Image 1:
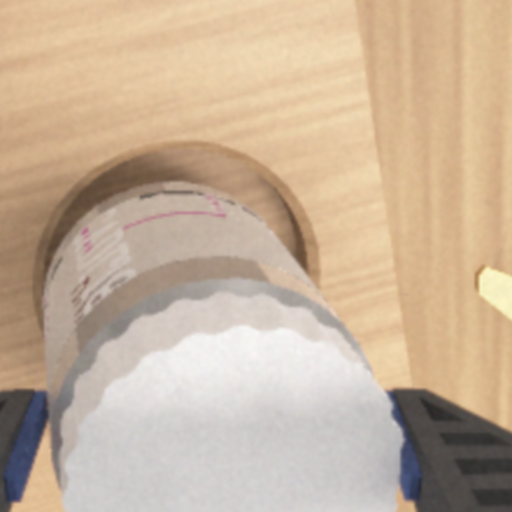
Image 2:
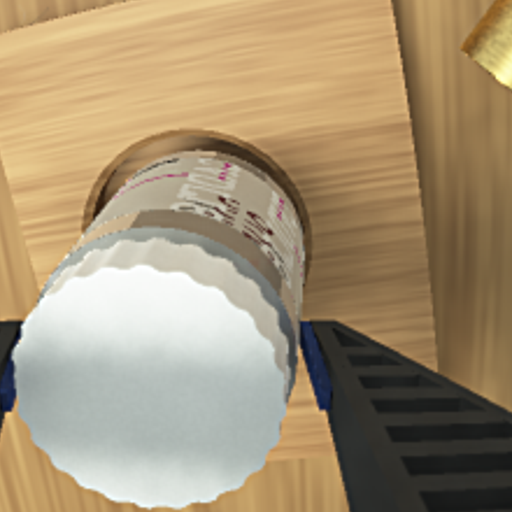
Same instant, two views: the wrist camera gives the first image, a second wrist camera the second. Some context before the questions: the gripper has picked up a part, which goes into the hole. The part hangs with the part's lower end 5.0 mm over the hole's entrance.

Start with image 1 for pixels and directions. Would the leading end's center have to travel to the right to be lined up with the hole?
yes

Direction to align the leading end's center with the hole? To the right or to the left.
right

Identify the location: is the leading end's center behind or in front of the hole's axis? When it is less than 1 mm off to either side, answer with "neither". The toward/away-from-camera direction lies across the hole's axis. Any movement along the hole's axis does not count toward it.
neither

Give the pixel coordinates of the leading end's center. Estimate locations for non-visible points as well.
(168,302)

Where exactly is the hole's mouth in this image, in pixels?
(179,286)

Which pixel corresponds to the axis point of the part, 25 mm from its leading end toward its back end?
(188,354)

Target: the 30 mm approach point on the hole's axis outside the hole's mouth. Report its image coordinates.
(204,346)

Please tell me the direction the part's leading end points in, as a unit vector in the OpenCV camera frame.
[-0.16, -0.43, 0.89]

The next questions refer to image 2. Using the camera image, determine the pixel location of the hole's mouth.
(194,243)

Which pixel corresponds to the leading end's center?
(203,246)

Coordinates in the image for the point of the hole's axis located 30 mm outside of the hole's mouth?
(173,293)

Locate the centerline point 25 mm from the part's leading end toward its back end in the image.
(187,288)

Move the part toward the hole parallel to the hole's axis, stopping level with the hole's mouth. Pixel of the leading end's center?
(206,239)

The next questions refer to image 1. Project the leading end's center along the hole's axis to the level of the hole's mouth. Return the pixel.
(165,293)

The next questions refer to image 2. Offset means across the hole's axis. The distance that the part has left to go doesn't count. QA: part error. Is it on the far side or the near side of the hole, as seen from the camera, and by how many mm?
Near side, 2 mm
